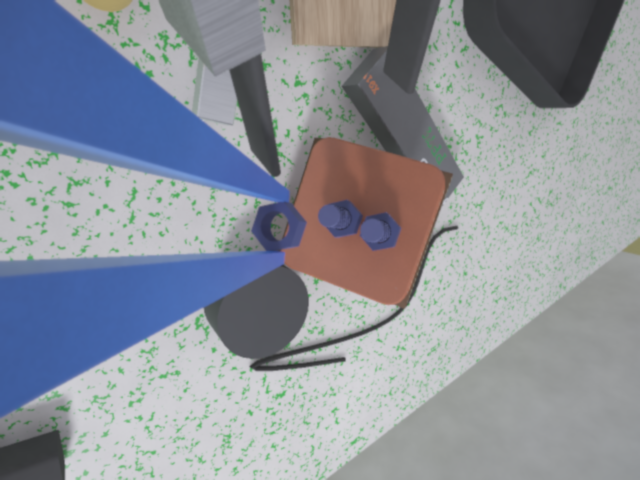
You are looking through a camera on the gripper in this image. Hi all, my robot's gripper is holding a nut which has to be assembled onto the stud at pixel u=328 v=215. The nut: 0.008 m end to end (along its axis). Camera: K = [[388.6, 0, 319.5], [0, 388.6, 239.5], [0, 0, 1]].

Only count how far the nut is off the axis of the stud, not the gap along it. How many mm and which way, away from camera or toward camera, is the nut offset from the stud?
9 mm away from the camera.
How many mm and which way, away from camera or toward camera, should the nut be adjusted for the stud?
9 mm toward the camera.
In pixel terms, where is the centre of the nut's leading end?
(284, 227)
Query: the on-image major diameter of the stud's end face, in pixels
23 px
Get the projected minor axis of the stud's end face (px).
22 px
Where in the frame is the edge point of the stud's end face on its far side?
(317, 214)
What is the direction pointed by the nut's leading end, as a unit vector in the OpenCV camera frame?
[0.30, 0.00, 0.95]
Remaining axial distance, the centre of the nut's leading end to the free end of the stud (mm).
23 mm
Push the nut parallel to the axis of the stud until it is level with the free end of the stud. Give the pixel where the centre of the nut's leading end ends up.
(305, 229)
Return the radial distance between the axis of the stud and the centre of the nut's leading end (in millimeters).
12 mm
